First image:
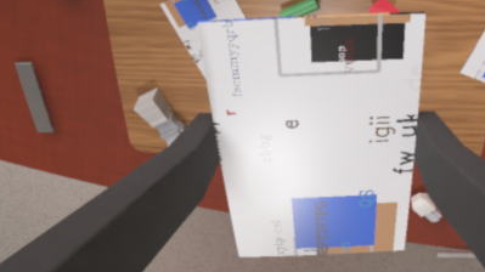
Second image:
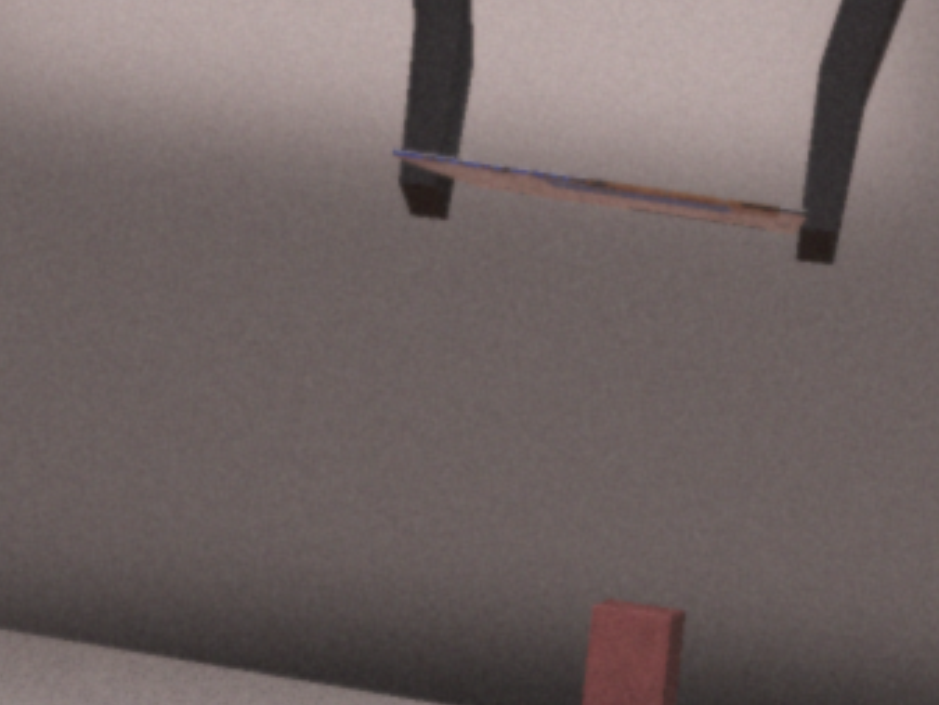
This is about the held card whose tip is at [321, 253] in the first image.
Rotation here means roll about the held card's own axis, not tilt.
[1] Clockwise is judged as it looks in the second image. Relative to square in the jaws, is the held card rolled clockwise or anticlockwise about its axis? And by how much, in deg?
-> clockwise, 2°
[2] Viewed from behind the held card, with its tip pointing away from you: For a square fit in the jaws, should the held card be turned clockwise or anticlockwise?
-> clockwise
